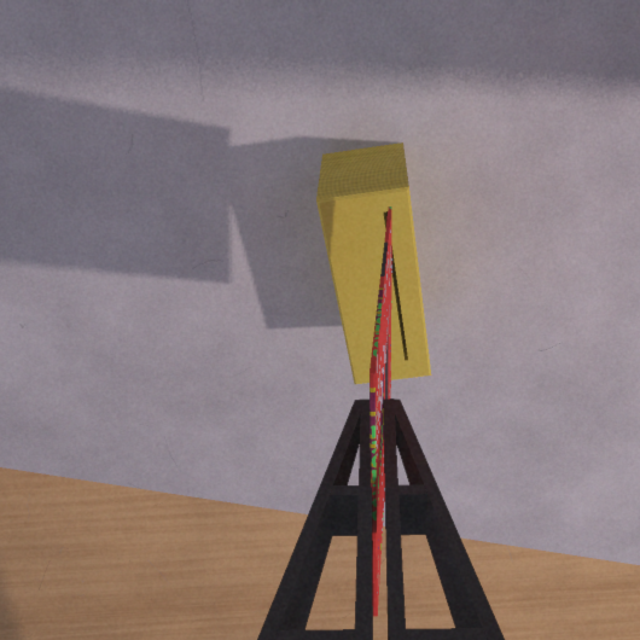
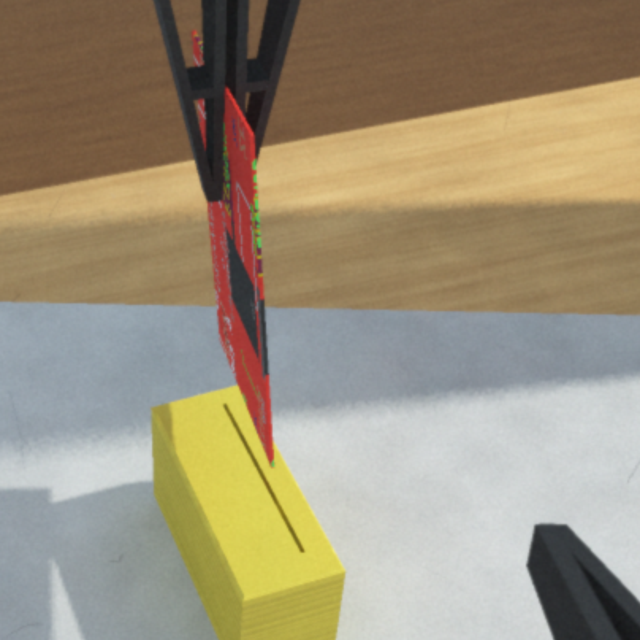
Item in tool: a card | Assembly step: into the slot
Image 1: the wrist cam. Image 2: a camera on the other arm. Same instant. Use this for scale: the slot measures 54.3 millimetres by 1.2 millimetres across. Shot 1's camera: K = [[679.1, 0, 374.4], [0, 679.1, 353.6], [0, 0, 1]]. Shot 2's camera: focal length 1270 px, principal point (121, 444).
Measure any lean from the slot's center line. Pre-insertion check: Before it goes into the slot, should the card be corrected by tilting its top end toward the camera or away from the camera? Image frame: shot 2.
Its top end should be tilted 6° toward the camera.

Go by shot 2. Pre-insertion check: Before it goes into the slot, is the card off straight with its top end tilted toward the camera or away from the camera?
Its top end is tilted 6° away from the camera.

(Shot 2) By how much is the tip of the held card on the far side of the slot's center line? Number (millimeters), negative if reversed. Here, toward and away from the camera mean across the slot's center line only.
7.7

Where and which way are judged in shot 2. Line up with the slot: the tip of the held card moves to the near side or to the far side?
near side

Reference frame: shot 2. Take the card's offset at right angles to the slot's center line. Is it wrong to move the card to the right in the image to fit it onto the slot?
No

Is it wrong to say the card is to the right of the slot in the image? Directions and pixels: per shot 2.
Yes

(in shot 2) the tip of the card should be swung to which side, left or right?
left

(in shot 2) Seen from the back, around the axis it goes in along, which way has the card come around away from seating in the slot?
Clockwise

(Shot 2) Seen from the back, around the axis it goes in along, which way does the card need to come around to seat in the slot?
Counterclockwise
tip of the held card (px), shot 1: (390, 300)
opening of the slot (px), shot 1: (396, 291)
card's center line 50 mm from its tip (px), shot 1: (382, 395)
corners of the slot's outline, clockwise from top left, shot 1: (383, 215), (387, 214), (408, 357), (404, 358)
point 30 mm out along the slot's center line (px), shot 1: (400, 348)
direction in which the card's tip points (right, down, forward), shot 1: [0.05, -0.49, 0.87]
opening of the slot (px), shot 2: (261, 474)
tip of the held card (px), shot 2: (245, 400)
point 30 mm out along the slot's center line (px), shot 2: (266, 391)
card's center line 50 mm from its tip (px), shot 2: (231, 228)
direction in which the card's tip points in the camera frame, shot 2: [0.12, 0.76, 0.64]
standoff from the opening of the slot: 18.9 mm
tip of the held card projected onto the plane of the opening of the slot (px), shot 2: (243, 451)
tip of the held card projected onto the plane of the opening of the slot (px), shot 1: (388, 267)
